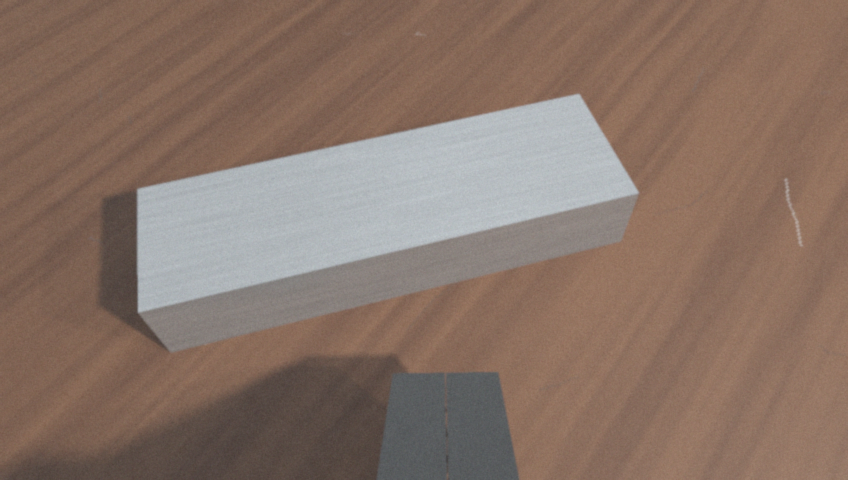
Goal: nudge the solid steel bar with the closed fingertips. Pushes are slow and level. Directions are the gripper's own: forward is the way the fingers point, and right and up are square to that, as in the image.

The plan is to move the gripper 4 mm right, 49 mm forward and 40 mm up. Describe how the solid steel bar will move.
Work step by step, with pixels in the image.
The push goes from [446, 420] to [457, 199].
In the image, it goes mostly up.
The center of mass is at [386, 216]. Projected to the push's height, it's at [385, 207].
The push's line passes right of the center of mass.
Pushing up, right of the center of mass, turns it counterclockwise.
Answer: It slides, and turns counterclockwise by about 20° (seen from above).

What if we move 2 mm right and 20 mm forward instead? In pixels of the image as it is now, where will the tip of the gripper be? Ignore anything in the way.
[452, 378]

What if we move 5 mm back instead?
[446, 432]

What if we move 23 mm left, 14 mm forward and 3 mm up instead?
[350, 379]
